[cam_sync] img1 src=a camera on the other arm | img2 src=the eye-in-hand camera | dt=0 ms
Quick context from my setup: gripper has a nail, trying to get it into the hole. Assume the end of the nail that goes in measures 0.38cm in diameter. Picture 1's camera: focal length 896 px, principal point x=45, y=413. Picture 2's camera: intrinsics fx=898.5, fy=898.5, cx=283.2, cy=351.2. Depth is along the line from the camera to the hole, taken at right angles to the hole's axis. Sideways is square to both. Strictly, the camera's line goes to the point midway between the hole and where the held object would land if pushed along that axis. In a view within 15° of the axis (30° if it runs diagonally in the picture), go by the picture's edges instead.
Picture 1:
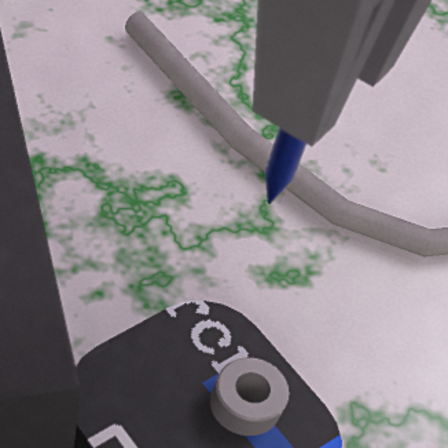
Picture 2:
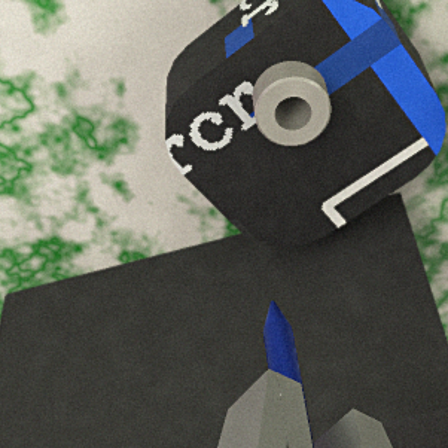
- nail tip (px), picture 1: x=269, y=202
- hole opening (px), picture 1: x=253, y=387
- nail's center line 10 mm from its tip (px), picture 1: x=288, y=148
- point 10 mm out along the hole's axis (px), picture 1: x=267, y=356
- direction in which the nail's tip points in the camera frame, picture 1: [-0.01, 0.44, 0.90]
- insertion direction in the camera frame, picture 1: [-0.02, 0.47, 0.88]
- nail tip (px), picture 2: x=272, y=302
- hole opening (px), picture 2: x=293, y=113
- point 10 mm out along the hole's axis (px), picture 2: x=299, y=147
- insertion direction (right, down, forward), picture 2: [-0.09, -0.69, 0.72]
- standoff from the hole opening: 37.8 mm
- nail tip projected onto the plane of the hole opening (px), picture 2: x=254, y=150
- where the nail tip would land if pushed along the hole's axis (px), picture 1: x=214, y=352
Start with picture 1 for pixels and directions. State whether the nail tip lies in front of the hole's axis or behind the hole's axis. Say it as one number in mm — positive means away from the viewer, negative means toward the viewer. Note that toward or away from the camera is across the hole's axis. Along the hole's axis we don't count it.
+3.7
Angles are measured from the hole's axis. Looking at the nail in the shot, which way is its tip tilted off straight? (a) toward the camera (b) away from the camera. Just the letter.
b
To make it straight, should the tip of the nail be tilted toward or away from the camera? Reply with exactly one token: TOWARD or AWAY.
TOWARD
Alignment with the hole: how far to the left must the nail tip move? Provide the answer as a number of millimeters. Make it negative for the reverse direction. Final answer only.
-8.0
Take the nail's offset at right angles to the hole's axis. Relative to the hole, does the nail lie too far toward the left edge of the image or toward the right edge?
It lies too far toward the left edge.
